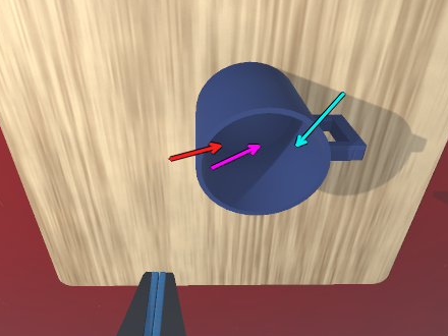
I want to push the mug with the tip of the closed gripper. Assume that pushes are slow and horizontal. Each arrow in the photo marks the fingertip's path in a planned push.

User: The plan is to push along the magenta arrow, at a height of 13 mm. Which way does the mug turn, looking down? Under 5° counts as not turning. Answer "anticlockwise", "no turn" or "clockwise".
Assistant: anticlockwise
